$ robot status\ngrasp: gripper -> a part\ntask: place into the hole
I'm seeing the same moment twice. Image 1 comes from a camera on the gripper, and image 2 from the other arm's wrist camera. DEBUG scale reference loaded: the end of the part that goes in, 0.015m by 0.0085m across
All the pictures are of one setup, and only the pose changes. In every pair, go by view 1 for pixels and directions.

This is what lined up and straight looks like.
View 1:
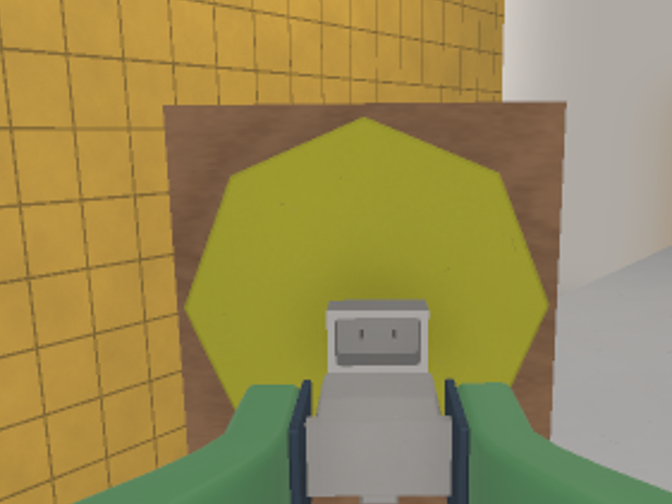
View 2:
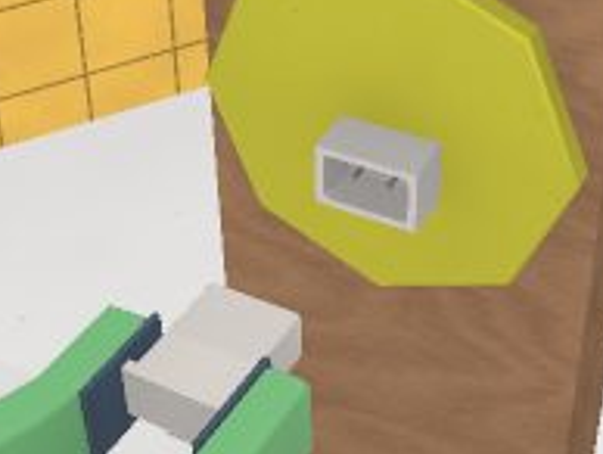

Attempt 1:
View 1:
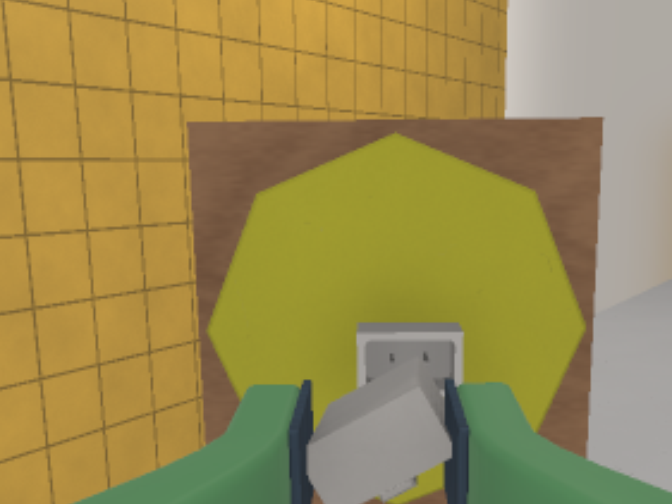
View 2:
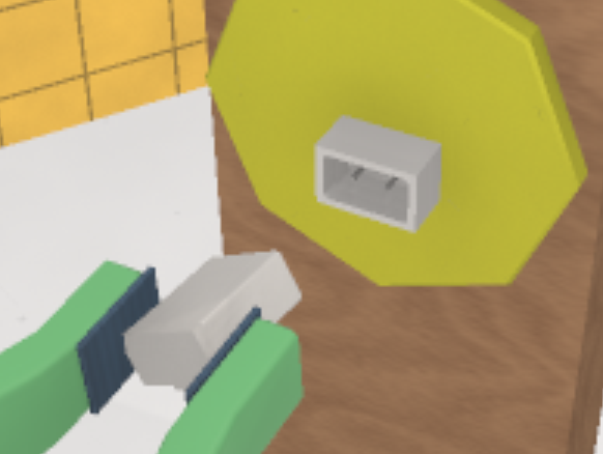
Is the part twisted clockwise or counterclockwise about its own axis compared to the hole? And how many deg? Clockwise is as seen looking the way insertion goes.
29° counterclockwise
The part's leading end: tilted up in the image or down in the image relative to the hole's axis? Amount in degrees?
1° down
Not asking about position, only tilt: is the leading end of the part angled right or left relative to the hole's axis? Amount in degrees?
4° right
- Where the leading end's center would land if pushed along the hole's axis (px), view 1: (385, 362)

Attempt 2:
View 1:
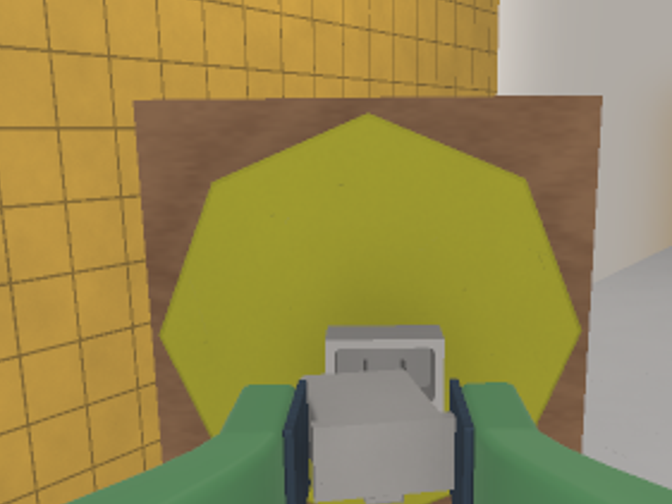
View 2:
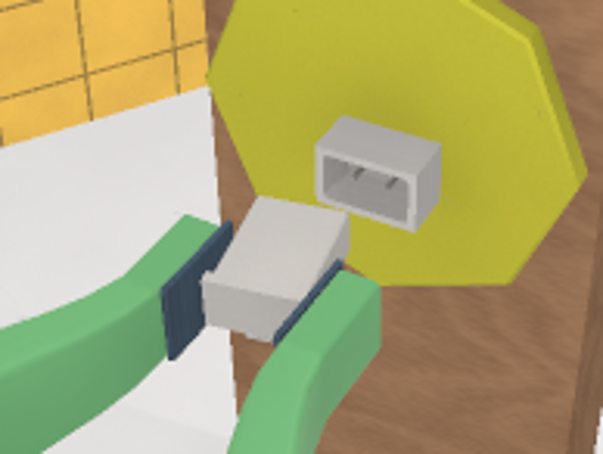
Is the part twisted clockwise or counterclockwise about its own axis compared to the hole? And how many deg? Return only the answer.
0°
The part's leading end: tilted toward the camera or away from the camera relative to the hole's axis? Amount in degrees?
1° toward
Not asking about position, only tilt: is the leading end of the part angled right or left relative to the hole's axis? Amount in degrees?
11° left
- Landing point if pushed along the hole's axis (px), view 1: (355, 376)
